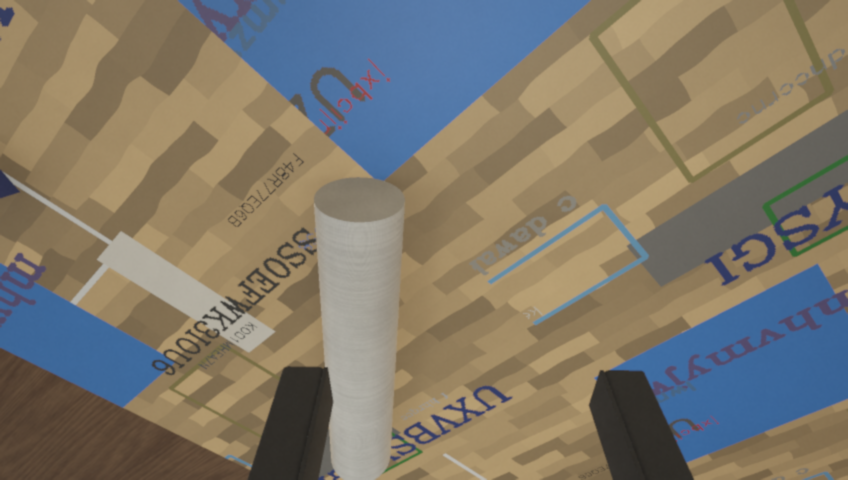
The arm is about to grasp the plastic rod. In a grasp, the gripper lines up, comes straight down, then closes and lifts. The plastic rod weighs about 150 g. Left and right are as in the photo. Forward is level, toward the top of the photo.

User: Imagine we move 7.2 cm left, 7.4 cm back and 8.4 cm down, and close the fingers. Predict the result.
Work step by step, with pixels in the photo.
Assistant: Open fingertips: (232, 342) and (371, 344)
Their height above the table: 1.2 cm
Way in: a finger hits the plastic rod at (366, 370).
Answer: A finger hits the plastic rod on the way in.
